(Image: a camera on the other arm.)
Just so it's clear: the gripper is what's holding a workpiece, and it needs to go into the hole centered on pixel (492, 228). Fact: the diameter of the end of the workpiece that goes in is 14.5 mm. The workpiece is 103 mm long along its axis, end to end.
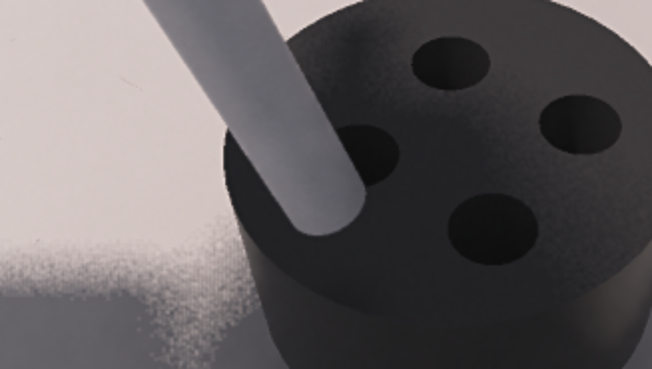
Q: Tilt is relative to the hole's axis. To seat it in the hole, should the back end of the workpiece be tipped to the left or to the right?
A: right
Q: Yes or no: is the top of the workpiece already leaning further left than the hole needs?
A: yes
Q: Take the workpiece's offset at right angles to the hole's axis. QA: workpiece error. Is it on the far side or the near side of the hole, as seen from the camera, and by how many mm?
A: Near side, 4.5 mm
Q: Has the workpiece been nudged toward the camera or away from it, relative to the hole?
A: Toward it
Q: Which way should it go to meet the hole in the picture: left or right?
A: Right
